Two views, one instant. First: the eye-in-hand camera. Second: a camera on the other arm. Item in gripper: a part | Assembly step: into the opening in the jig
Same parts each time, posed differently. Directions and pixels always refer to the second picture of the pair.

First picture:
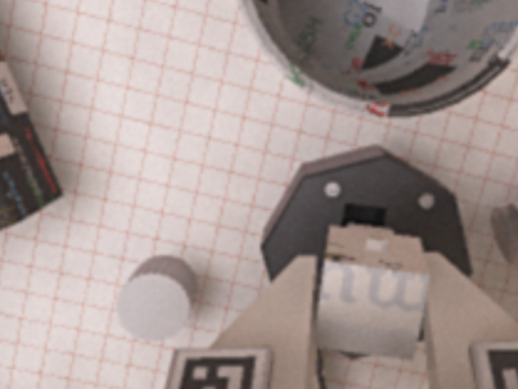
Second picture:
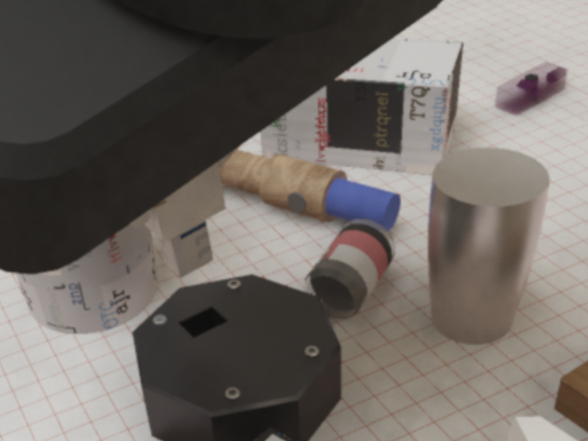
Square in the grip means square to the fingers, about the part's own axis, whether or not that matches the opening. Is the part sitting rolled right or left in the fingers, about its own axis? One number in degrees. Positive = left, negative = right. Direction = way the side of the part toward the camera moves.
+10.3

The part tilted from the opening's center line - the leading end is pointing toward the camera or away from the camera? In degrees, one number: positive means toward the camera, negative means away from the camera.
-5.3

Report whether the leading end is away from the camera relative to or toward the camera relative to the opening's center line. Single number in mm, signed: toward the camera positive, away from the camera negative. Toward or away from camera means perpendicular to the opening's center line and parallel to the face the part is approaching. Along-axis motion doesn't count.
+0.4

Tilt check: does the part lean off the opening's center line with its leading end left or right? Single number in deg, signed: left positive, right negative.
-3.5

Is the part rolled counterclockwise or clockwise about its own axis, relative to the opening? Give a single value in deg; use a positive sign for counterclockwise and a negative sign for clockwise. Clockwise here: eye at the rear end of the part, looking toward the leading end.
+0.2

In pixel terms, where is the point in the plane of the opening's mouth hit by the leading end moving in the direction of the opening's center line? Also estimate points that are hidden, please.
[197, 322]

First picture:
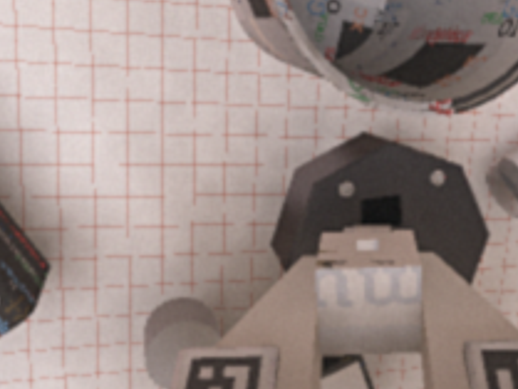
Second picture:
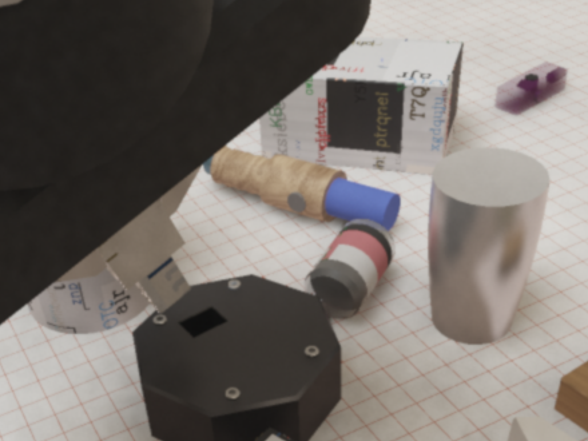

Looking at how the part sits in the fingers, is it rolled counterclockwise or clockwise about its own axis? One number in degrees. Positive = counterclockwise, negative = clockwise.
0.0

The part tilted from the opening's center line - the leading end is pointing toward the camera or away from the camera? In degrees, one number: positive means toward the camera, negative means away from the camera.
-8.8

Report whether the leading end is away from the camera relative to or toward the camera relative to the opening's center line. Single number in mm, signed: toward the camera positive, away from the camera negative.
+6.4

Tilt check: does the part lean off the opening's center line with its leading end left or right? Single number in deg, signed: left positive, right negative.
-17.0

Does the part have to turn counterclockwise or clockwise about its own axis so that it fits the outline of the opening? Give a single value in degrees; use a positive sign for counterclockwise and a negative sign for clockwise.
+0.6

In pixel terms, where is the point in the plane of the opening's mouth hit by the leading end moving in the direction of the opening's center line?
[176, 339]

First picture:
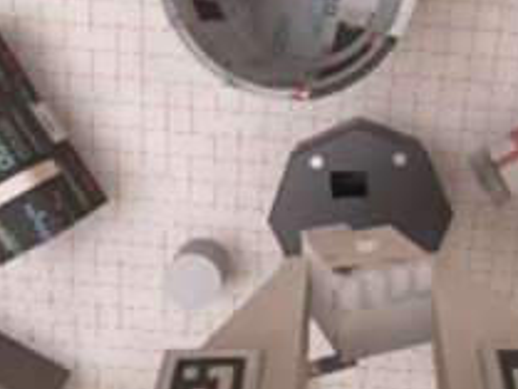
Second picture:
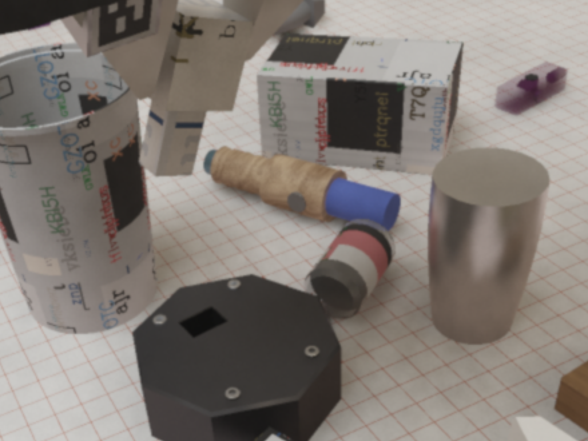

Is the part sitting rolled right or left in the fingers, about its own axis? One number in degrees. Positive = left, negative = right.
-0.5

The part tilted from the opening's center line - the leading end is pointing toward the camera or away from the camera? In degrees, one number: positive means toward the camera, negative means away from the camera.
+7.9

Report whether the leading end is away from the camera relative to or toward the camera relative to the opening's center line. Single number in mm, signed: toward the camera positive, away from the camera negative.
+3.4

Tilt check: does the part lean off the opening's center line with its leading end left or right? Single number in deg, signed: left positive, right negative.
+19.4

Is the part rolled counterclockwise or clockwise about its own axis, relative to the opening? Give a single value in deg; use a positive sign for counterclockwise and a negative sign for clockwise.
+0.8

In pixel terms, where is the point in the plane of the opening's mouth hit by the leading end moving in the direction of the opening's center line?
[189, 330]

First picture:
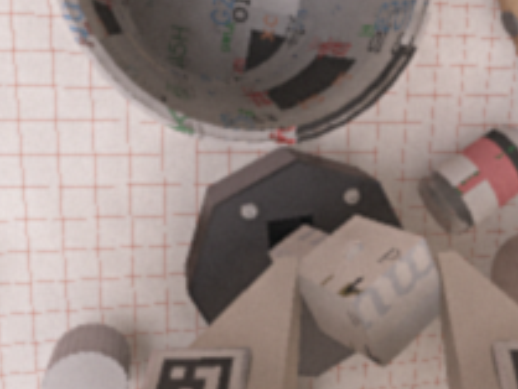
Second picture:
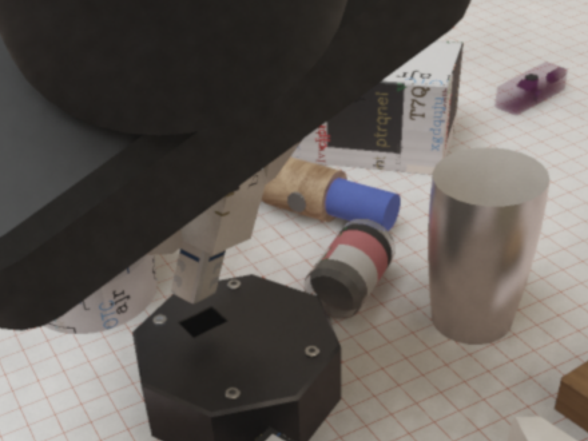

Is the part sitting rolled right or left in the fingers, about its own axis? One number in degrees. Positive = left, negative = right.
-24.1

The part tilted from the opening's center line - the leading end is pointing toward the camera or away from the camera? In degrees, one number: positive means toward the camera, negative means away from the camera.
+9.3

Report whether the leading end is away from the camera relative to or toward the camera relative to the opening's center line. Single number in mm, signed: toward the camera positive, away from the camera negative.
+1.3

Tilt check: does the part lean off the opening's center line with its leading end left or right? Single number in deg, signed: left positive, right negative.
+18.7

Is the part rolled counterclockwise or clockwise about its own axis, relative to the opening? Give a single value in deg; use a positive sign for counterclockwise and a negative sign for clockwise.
+22.0

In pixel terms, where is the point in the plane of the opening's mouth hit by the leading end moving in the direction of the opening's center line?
[197, 324]

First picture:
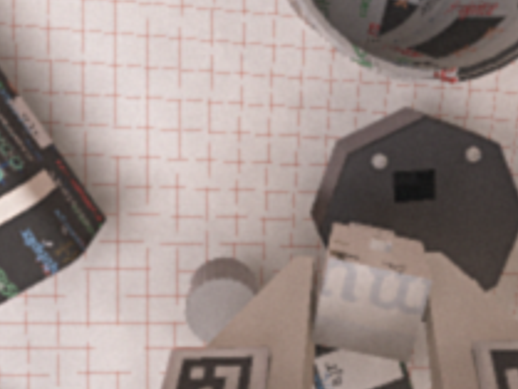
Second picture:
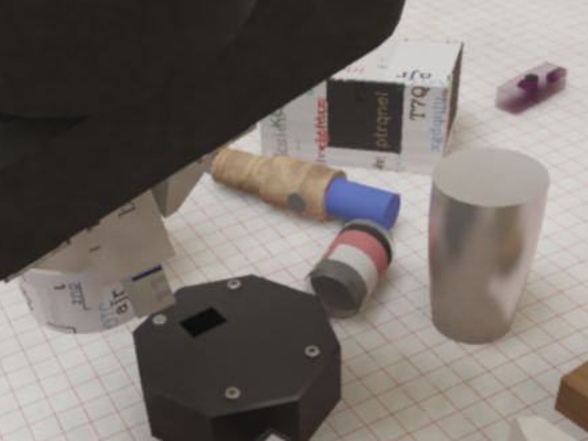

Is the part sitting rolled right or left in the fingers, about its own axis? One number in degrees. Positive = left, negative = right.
+14.8

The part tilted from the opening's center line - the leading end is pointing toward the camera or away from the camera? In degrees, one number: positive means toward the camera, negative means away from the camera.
-4.1

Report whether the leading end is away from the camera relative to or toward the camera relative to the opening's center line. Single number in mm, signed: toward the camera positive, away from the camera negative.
+15.1

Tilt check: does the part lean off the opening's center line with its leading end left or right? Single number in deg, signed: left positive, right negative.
-9.7

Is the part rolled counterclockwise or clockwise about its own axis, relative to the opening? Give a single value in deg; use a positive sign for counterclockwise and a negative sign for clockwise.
-14.8

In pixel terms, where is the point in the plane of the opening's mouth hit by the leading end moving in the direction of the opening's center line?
[164, 360]

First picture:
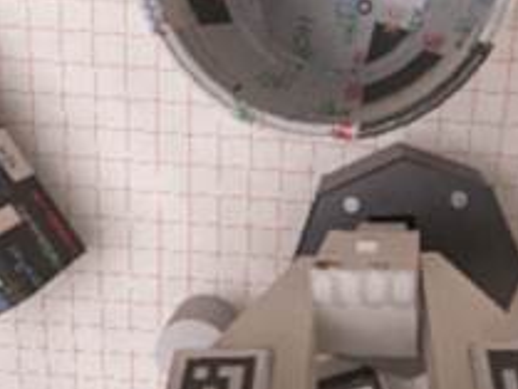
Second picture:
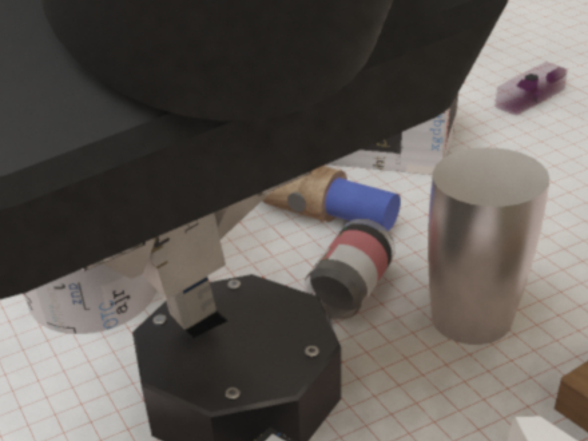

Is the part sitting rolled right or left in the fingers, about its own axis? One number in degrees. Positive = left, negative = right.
-0.3

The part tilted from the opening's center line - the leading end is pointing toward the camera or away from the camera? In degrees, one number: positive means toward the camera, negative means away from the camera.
-4.8

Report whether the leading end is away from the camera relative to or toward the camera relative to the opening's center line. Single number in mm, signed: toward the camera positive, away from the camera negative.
+1.3

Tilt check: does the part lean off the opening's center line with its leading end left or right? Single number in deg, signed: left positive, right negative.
-5.5

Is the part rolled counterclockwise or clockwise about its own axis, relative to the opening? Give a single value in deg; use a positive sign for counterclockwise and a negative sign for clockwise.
-0.6

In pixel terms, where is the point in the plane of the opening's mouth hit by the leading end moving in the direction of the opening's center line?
[195, 325]
